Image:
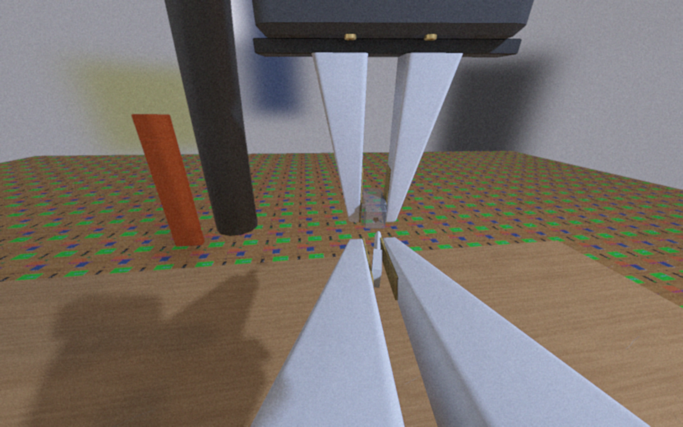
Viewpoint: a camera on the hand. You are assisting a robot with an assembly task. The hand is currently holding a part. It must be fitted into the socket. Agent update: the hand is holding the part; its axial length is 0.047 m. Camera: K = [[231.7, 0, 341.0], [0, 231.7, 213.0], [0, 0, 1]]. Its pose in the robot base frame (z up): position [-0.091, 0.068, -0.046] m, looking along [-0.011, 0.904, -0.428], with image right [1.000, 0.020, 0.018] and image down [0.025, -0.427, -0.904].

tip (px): x=377, y=234
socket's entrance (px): x=375, y=220
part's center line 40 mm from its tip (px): x=376, y=268
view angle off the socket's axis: 32°
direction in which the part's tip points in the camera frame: [0.17, -0.26, 0.95]
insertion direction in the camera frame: [0.00, -0.49, 0.87]
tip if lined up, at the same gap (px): x=378, y=230
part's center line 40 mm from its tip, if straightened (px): x=391, y=289

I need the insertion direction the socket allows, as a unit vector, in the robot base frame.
[-0.03, 1.00, 0.07]

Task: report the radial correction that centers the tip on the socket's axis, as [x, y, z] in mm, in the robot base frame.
[0.0, -0.2, 2.7]

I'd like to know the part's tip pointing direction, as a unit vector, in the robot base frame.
[0.15, 0.97, -0.17]

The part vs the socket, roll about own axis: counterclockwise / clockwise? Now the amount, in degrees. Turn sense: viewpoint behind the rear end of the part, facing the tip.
Unclear from this view: probably between 27° clockwise and 21° counterclockwise. I'd look again from closer, or from another side.

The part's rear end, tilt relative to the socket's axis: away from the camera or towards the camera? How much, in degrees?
towards, 17°

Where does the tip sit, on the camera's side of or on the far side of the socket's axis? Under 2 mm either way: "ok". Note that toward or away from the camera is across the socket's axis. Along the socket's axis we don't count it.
far side
